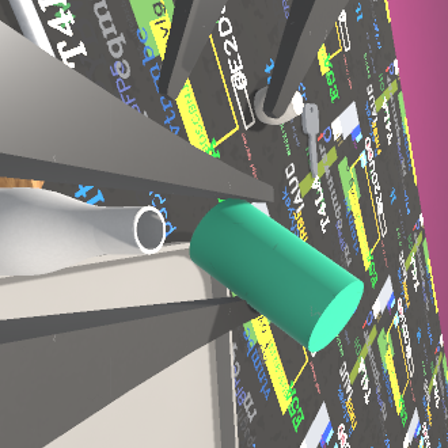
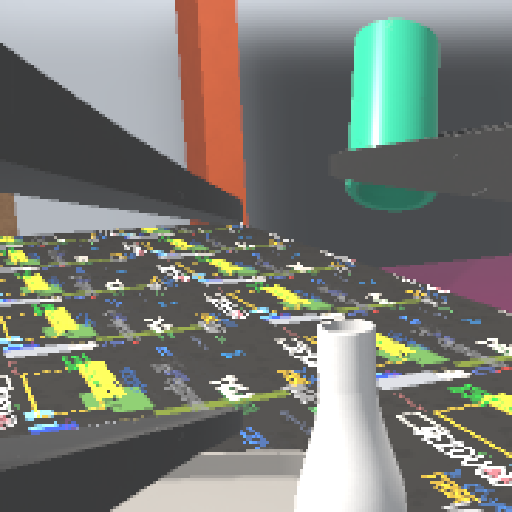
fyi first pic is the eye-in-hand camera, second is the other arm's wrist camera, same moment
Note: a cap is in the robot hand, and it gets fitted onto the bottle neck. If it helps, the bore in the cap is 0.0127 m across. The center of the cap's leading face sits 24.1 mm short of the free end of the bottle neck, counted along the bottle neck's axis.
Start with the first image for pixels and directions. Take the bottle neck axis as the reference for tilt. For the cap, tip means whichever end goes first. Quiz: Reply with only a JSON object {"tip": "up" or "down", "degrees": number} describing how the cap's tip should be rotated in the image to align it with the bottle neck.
{"tip": "down", "degrees": 32}
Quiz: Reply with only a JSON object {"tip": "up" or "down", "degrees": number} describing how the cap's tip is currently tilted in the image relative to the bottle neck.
{"tip": "up", "degrees": 32}
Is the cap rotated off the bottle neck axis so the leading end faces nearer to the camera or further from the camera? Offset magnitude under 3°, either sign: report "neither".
neither
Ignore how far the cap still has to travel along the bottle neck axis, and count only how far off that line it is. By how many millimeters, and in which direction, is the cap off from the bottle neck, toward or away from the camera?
8.7 mm toward the camera
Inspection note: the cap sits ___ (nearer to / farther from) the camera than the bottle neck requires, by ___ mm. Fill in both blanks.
Nearer to, 8.7 mm
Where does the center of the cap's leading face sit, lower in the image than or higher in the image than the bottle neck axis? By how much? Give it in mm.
Lower, 0.3 mm
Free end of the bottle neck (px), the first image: (150, 230)
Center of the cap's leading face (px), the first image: (219, 230)
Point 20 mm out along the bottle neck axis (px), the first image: (226, 229)
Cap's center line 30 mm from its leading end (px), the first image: (335, 315)
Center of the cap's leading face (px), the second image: (391, 192)
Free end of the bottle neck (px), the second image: (346, 326)
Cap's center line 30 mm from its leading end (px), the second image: (396, 47)
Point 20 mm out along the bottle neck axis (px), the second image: (342, 215)
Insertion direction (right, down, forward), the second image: [0.02, 0.98, 0.22]
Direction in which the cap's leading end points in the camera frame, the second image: [-0.03, 0.94, -0.33]
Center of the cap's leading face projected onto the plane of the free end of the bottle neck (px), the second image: (393, 325)
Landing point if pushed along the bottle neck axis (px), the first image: (122, 231)
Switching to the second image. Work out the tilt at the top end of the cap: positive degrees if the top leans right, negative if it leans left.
+4°
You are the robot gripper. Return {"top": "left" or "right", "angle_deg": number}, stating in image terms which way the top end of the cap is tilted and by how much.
{"top": "right", "angle_deg": 4}
